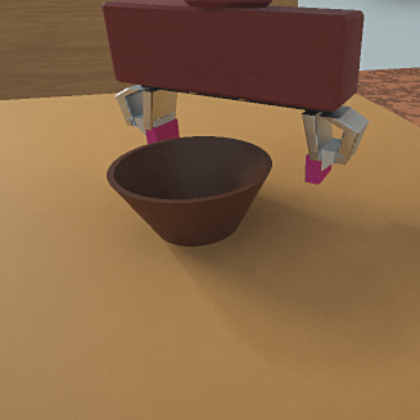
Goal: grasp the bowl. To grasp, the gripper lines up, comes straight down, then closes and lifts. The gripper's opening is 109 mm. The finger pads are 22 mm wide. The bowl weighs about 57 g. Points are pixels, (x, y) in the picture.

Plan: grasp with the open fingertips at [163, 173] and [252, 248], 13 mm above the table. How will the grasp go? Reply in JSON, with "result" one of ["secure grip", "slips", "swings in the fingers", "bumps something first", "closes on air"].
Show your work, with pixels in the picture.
Way in: clear.
The fingers overlap it by 26 mm from their tips.
Width at the pads: 87 mm
Once gripped, the pads press on it about 5° from head-on.
Weight: about 57 g
Center of mass: [196, 196], 1 mm horizontally from the middle of where it's gripped
The pads can hold that.
Answer: {"result": "secure grip"}
